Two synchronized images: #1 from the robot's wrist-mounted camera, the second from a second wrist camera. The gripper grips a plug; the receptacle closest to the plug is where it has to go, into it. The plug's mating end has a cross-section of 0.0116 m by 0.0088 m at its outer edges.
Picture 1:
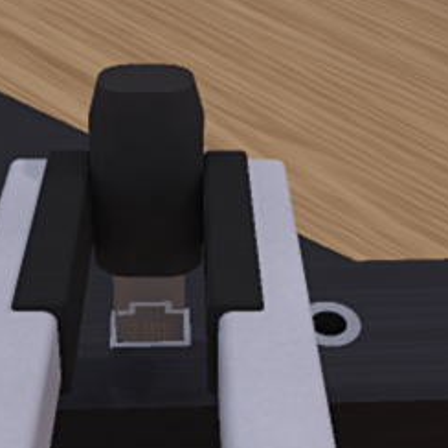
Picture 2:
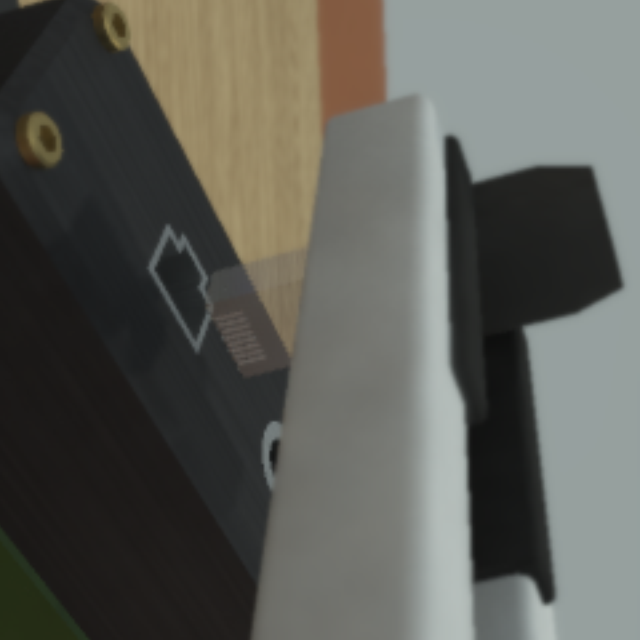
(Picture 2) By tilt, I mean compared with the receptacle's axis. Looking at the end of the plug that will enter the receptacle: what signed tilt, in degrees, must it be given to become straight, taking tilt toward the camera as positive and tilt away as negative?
-5.1°

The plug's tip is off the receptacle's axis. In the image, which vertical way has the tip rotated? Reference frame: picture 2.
Down

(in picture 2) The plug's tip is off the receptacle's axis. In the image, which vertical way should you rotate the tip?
Up

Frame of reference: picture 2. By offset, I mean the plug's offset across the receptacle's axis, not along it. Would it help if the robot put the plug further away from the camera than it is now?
Yes

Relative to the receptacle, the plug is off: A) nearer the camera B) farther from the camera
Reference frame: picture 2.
A

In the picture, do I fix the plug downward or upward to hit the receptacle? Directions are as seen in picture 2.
Fix it upward in the picture.

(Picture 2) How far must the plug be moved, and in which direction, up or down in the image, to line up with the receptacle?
5.6 mm up
